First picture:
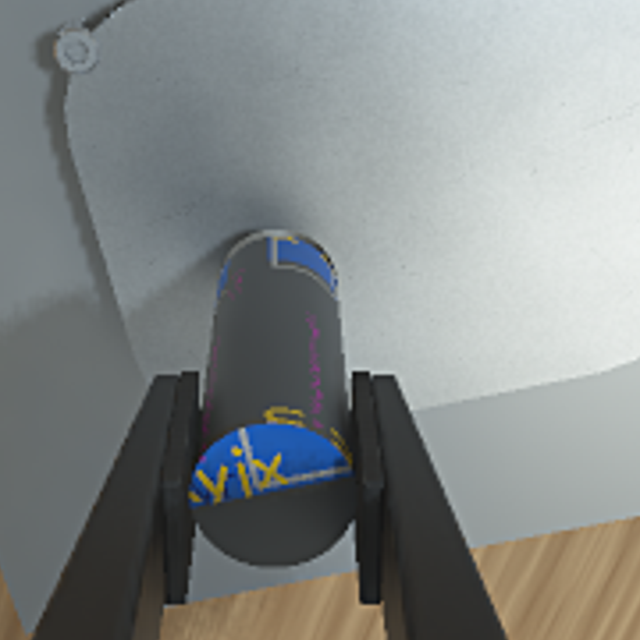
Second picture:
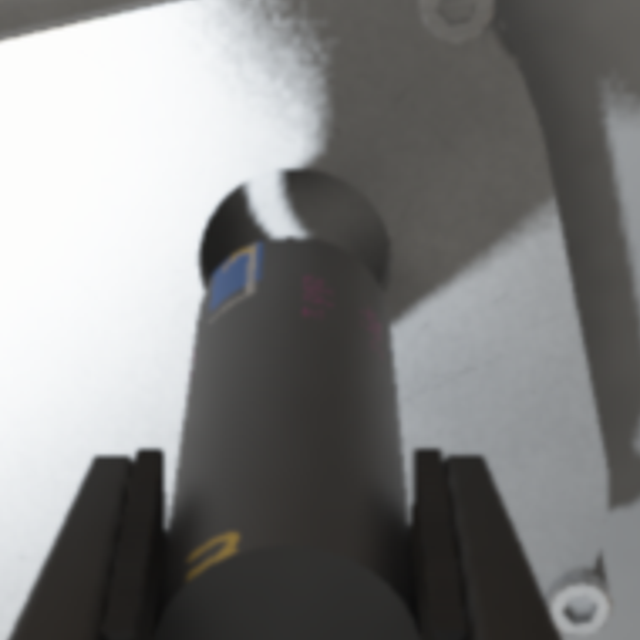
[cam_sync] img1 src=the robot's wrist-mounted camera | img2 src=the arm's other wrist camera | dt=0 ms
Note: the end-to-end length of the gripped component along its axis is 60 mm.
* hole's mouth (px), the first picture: [278, 284]
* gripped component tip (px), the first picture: [277, 292]
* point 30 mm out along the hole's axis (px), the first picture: [276, 364]
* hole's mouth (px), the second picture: [294, 261]
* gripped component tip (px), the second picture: [293, 328]
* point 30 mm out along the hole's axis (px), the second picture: [292, 384]
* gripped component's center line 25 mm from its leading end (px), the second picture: [291, 442]
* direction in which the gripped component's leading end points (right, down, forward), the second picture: [0.00, -0.40, 0.92]
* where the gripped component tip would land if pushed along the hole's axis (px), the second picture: [294, 288]
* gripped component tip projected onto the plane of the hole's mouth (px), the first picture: [278, 268]
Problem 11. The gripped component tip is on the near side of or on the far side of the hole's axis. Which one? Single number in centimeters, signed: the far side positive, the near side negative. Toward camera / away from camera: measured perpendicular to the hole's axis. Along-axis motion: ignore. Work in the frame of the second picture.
0.3
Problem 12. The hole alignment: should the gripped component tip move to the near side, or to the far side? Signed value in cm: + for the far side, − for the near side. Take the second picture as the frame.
-0.3
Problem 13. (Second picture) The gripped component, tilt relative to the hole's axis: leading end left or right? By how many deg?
0°
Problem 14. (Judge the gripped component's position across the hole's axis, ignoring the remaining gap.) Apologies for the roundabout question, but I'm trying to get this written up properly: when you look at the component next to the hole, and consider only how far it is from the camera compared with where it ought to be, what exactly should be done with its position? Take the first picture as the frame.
Move it farther from the camera
